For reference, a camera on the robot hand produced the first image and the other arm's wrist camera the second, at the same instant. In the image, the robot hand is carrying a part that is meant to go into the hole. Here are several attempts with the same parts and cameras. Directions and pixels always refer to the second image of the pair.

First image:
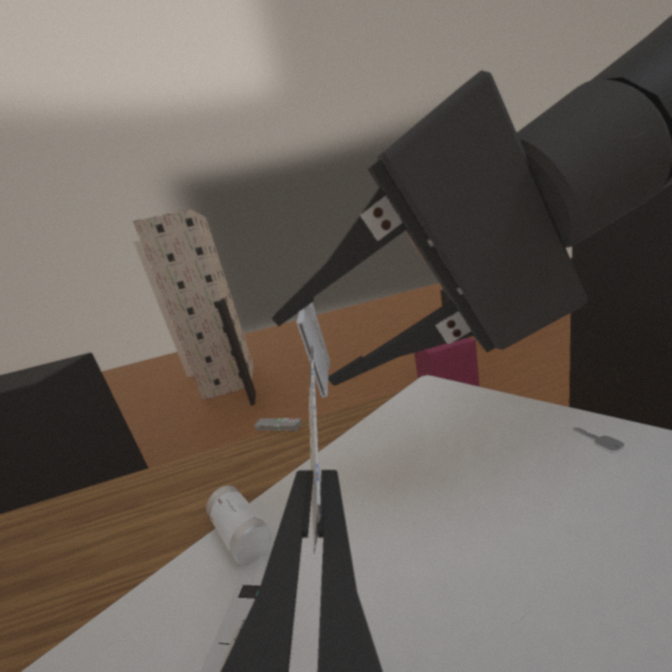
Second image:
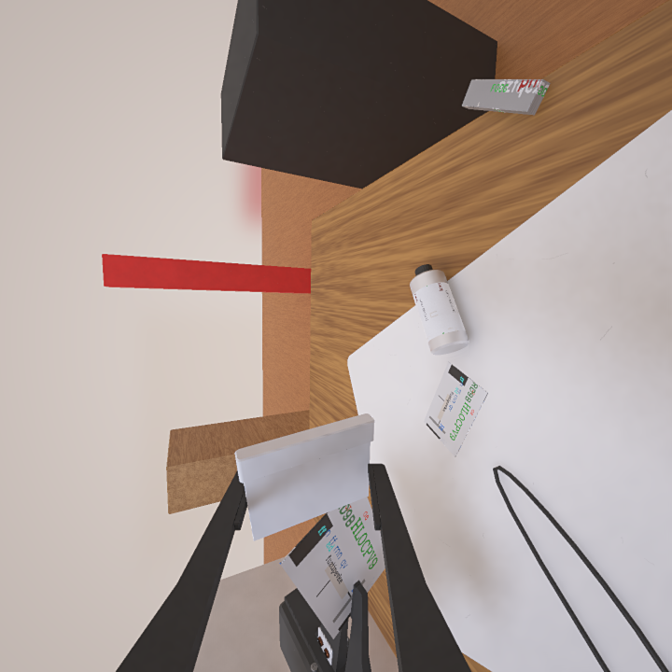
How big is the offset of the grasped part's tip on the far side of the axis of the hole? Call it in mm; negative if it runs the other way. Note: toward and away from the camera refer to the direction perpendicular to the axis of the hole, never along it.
4.2

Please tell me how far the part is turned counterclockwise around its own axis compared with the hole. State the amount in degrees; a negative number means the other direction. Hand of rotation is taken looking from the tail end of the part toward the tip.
-18

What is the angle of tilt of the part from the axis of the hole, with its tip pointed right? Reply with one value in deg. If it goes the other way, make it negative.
-16

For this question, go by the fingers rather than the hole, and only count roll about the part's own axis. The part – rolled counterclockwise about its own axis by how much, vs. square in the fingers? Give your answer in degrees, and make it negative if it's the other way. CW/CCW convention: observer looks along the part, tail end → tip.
-6

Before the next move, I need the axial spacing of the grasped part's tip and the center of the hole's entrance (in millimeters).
8.0

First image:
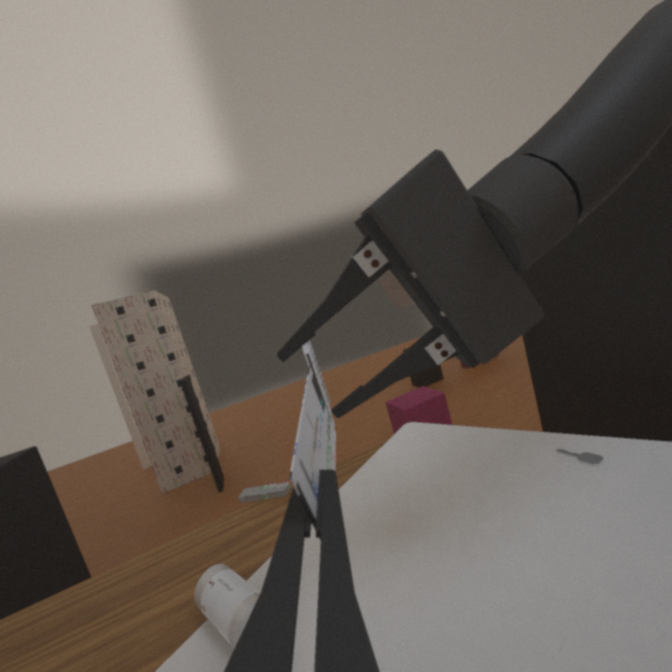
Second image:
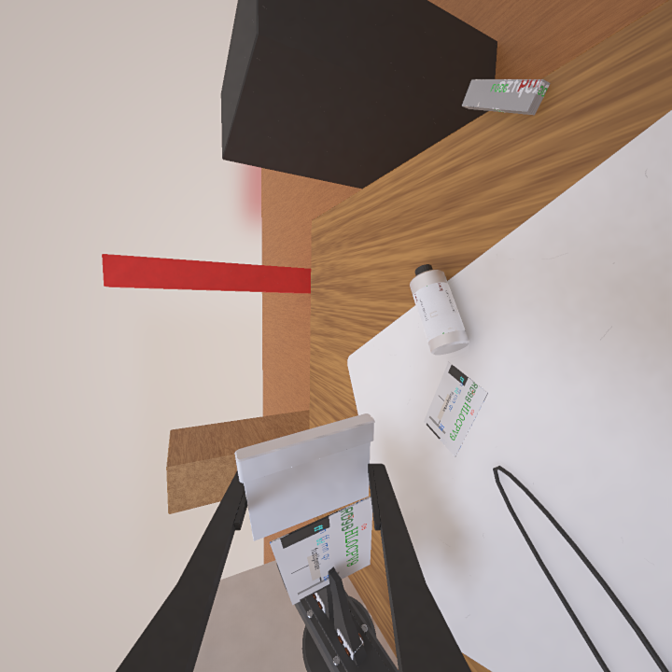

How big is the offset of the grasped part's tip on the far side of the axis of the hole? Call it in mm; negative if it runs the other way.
1.6

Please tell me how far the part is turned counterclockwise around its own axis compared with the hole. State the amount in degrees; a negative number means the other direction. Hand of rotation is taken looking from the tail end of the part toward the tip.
1

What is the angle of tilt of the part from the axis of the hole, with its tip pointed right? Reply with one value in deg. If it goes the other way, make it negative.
-3

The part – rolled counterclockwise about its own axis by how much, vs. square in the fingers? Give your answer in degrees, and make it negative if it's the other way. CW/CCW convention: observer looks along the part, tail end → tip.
16

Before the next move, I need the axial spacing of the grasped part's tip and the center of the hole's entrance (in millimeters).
5.3

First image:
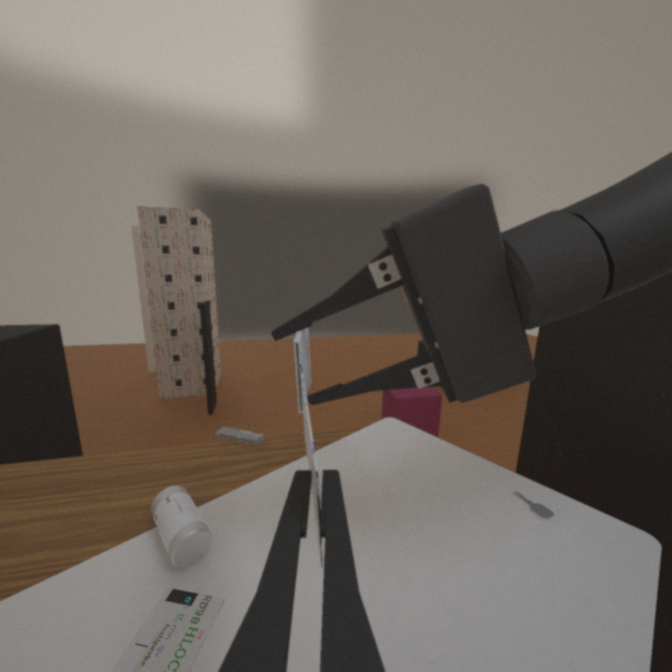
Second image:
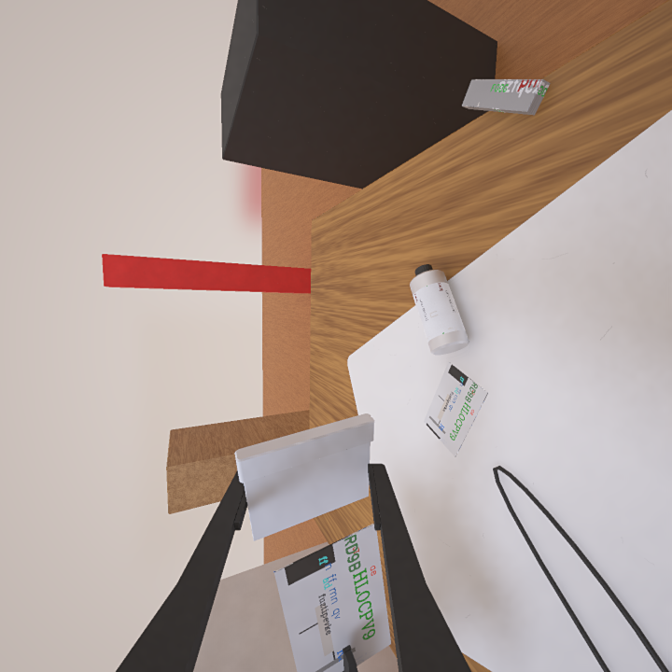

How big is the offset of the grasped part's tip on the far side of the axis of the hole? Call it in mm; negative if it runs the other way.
-2.6

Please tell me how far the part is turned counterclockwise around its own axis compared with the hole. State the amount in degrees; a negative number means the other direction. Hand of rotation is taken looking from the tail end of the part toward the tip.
0

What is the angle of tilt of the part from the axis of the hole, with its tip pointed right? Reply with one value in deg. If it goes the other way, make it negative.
-6

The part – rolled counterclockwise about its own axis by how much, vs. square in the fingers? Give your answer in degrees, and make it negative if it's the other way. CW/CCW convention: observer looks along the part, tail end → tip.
0

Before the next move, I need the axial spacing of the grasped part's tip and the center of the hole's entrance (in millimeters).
19.5

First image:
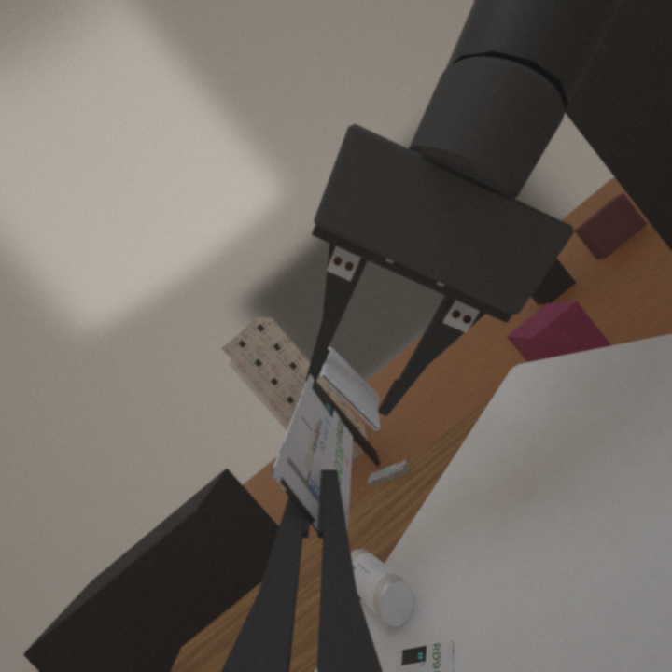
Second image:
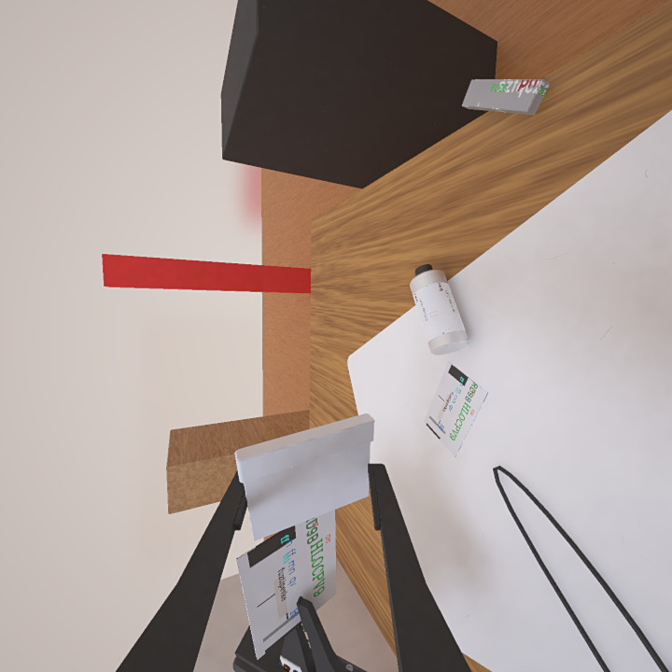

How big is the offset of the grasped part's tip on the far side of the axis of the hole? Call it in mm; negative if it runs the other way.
4.3

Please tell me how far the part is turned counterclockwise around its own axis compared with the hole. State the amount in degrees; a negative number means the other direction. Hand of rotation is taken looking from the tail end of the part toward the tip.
-12

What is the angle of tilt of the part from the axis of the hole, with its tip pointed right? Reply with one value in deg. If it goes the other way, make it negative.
0

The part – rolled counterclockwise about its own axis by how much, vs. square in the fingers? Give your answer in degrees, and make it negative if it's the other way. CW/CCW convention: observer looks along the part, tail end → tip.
30

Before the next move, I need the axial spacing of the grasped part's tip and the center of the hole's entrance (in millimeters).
10.4
